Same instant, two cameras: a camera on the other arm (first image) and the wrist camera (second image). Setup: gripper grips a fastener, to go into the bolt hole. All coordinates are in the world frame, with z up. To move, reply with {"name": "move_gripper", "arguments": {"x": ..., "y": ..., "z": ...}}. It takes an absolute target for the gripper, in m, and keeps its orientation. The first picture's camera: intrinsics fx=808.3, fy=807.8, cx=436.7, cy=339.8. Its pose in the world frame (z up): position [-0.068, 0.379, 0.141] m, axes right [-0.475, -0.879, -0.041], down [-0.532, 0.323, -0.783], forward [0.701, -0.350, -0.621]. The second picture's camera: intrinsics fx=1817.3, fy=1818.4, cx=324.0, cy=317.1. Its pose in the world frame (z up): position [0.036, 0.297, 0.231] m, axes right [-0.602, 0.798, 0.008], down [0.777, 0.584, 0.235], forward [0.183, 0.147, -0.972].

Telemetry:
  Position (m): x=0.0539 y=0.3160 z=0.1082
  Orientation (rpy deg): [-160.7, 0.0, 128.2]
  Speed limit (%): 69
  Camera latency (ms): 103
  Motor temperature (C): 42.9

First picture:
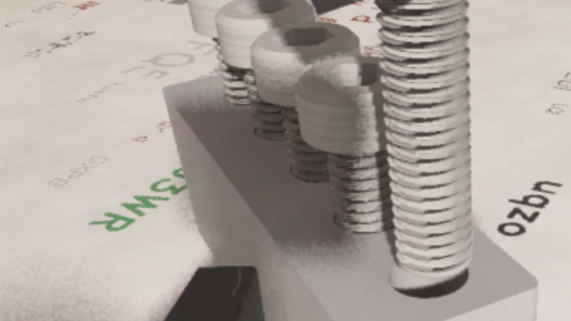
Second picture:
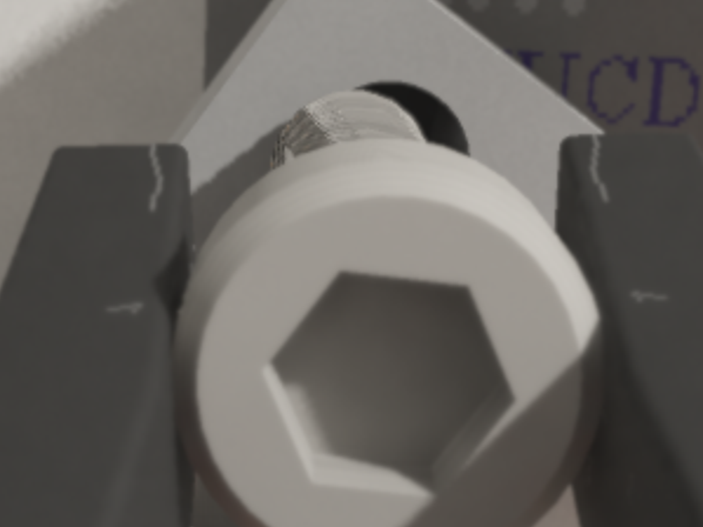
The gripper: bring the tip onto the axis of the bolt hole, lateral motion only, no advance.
{"name": "move_gripper", "arguments": {"x": 0.0514, "y": 0.3189, "z": 0.1082}}
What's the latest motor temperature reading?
42.9 C
